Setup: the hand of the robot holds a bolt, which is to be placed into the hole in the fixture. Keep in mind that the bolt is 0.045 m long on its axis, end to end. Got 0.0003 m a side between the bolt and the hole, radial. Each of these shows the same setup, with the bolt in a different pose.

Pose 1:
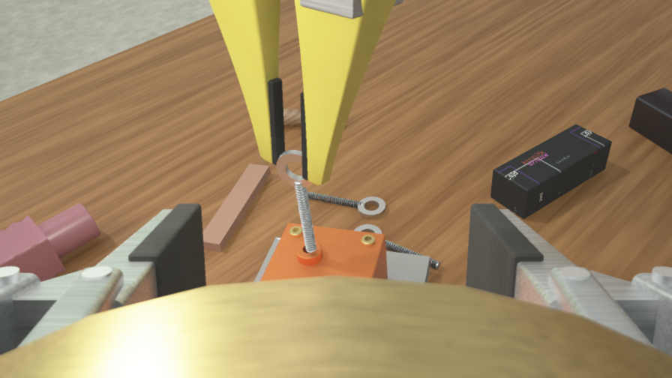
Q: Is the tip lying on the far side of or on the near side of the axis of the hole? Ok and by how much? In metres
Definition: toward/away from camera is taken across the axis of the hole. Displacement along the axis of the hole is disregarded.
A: 0.0020 m to the near side
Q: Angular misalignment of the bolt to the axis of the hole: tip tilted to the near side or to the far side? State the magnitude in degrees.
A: 0°
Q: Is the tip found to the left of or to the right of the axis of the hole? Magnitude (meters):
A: 0.0009 m right
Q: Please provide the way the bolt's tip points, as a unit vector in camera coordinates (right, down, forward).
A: [0.10, 0.77, 0.63]

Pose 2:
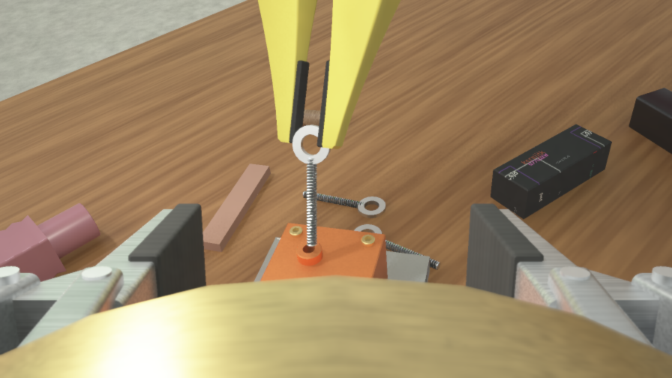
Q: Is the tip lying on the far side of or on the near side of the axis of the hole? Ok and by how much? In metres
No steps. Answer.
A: 0.0007 m to the near side
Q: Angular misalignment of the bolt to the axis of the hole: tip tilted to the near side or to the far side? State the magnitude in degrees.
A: 26° to the near side
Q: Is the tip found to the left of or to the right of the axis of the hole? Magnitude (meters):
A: 0.0014 m right
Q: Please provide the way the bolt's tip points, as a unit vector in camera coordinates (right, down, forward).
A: [-0.01, 0.98, 0.22]

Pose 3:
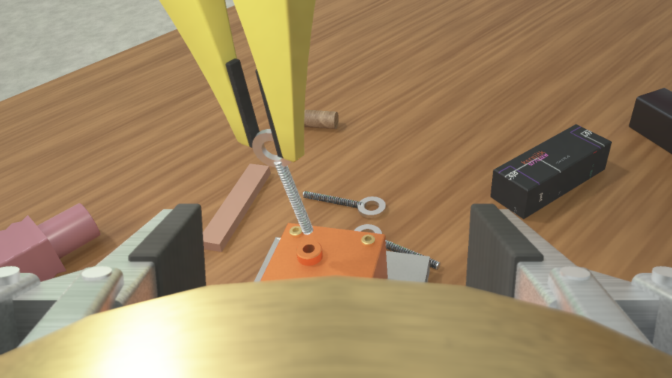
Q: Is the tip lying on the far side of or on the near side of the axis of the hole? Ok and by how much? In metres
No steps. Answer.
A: 0.0019 m to the near side
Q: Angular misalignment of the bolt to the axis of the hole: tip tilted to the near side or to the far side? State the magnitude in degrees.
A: 2° to the near side
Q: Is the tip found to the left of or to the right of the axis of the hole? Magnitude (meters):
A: 0.0010 m right
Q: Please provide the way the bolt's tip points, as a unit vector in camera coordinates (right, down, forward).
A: [0.26, 0.75, 0.60]

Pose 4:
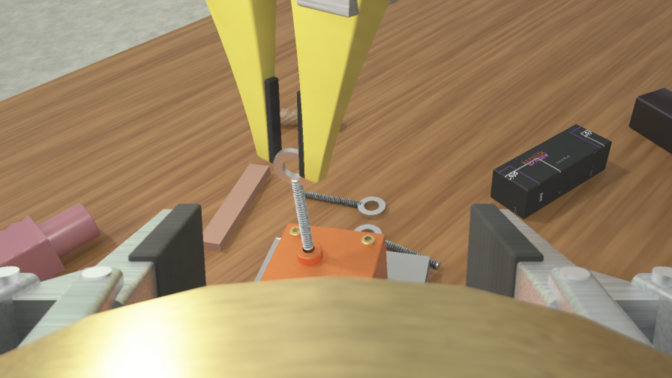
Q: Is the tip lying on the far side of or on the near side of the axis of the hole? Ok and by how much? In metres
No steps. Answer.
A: 0.0000 m
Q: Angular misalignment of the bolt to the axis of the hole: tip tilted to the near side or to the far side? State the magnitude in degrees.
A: 0°
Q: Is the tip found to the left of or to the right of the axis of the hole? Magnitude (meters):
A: 0.0000 m
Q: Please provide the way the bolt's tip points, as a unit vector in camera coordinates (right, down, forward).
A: [0.10, 0.77, 0.63]

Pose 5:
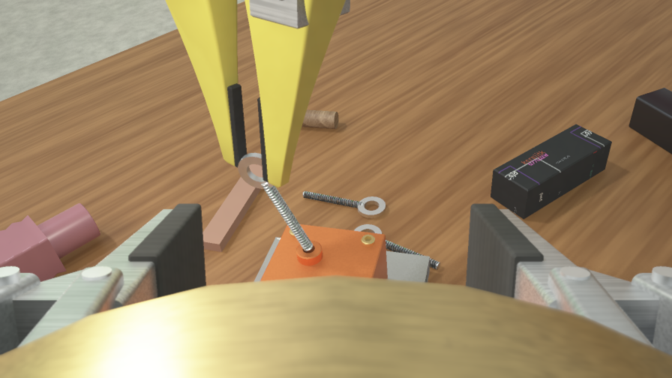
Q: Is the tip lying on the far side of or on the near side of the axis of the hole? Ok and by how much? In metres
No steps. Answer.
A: 0.0002 m to the near side
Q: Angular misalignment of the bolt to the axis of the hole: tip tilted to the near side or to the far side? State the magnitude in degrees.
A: 8° to the near side
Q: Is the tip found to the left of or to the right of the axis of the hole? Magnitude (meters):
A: 0.0001 m right
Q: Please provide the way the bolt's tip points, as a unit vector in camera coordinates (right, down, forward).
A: [0.43, 0.75, 0.51]

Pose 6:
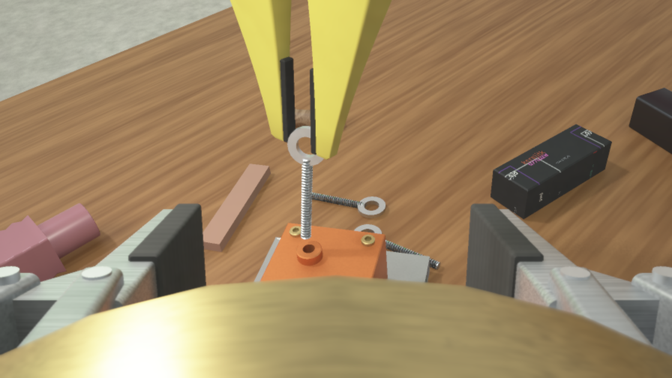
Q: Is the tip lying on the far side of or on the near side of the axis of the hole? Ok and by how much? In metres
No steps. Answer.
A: 0.0031 m to the far side
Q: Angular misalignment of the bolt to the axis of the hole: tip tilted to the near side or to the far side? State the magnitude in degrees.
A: 9° to the near side
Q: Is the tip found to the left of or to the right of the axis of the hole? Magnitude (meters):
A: 0.0002 m left
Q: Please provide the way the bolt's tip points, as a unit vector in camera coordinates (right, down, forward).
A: [-0.04, 0.87, 0.49]

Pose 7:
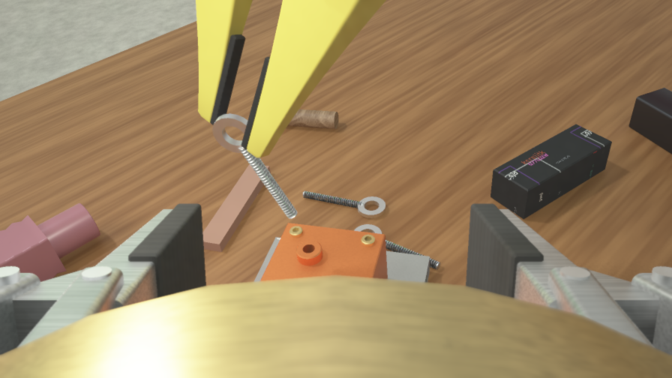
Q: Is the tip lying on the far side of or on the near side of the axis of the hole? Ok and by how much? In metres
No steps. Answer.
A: 0.0028 m to the near side
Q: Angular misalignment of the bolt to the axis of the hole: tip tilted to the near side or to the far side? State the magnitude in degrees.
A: 4° to the near side
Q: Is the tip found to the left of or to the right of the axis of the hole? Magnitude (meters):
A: 0.0034 m left
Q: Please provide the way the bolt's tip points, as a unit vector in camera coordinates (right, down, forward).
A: [0.43, 0.70, 0.57]
